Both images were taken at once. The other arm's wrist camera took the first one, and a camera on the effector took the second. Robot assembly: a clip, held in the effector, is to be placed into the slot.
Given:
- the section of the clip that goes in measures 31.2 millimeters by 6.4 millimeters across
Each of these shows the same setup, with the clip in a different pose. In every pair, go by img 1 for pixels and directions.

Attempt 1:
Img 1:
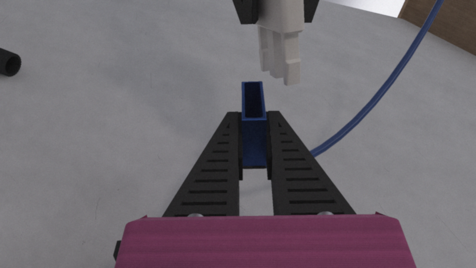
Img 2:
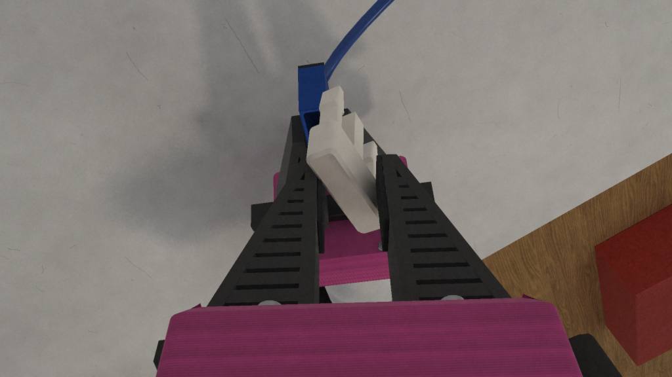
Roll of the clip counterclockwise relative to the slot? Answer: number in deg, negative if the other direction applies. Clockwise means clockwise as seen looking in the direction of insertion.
20
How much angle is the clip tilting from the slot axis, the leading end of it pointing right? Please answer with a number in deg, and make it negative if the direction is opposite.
5
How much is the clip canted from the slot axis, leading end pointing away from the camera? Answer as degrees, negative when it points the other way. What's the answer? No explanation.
-7
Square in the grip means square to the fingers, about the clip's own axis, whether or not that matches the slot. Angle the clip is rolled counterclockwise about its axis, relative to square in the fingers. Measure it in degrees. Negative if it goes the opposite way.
26
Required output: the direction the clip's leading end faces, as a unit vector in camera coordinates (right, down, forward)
[0.11, 0.91, 0.41]

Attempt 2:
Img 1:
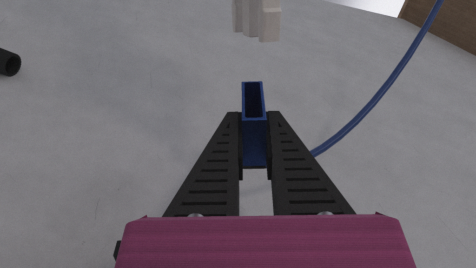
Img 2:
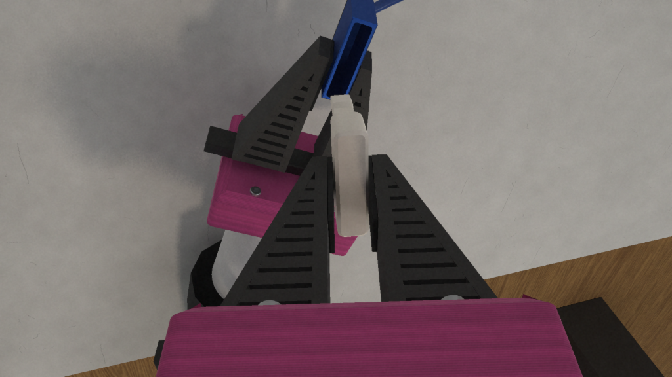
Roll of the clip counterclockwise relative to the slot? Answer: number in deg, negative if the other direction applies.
21
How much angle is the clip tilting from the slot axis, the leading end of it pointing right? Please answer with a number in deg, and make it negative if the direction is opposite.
0
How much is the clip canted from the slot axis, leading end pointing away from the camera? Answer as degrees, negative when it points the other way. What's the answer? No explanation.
-10
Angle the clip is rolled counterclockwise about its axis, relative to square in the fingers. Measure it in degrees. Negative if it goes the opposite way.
0
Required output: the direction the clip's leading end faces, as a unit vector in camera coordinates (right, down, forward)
[0.02, 0.93, 0.37]
